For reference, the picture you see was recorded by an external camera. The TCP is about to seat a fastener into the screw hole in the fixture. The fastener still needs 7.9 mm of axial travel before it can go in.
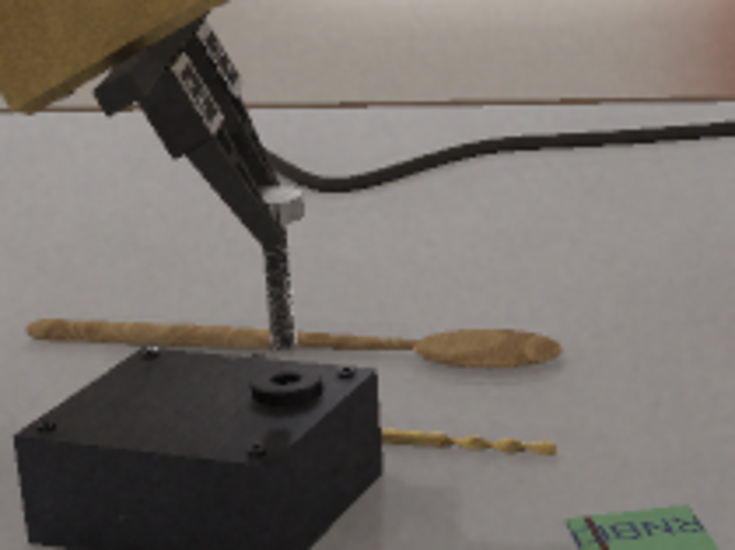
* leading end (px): (283, 346)
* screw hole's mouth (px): (286, 378)
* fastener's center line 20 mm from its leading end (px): (276, 263)
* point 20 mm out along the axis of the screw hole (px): (279, 296)
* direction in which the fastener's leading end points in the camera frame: [0.07, 0.93, 0.35]
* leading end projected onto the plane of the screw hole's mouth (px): (286, 378)
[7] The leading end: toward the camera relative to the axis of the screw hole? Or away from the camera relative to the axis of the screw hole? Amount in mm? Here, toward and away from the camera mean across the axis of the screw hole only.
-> Unclear from this view: somewhere between 7.0 mm toward and 3.0 mm away. I'd look again from closer, or from another side.
